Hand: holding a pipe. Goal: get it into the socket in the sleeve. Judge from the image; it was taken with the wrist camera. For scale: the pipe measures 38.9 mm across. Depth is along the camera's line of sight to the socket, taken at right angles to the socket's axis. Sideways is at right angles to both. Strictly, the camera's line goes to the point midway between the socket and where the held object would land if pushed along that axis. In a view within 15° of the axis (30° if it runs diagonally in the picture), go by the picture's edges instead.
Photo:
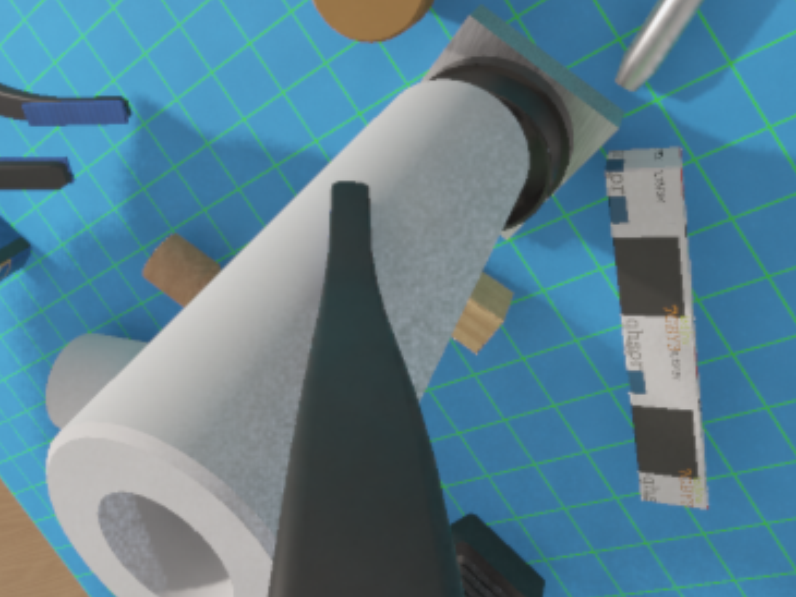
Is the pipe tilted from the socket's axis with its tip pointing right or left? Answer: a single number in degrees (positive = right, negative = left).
0

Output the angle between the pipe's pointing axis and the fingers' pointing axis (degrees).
25

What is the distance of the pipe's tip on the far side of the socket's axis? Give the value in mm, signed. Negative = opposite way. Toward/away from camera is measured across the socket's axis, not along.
-3.5

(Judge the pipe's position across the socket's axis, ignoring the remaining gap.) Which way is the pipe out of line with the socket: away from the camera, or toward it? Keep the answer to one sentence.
It is out of line toward the camera.

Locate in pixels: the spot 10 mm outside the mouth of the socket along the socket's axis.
(458, 180)

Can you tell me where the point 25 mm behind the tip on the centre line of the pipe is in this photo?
(417, 199)

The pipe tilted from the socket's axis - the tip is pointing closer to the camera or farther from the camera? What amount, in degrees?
0°

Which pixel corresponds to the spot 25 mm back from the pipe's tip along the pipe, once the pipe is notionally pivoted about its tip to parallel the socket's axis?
(416, 198)

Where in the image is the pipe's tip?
(450, 152)

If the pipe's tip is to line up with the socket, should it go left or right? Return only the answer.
Right

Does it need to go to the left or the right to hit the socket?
right

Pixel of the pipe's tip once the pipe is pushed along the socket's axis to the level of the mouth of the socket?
(458, 141)

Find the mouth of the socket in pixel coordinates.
(469, 163)

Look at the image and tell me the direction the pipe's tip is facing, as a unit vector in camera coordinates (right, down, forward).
[0.43, -0.41, 0.81]
